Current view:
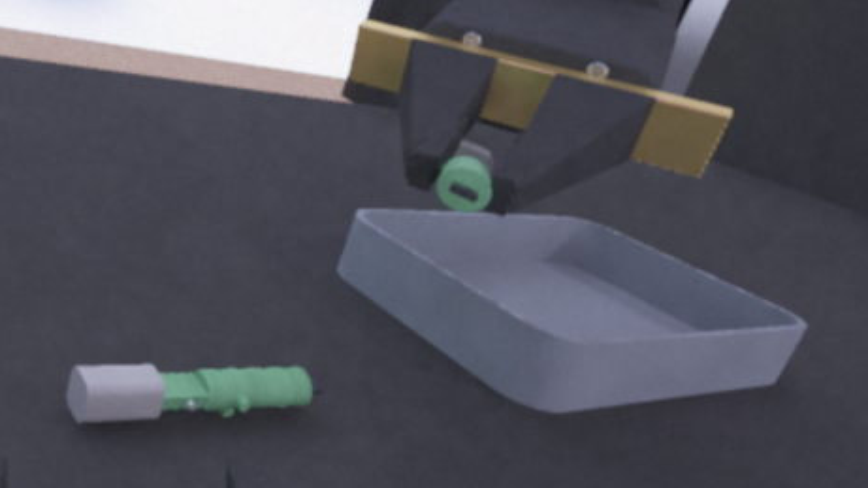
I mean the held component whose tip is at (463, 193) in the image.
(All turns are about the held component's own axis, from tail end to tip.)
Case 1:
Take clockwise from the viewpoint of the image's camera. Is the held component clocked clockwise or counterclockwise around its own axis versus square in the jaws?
clockwise
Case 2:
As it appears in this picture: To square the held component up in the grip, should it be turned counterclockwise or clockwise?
counterclockwise
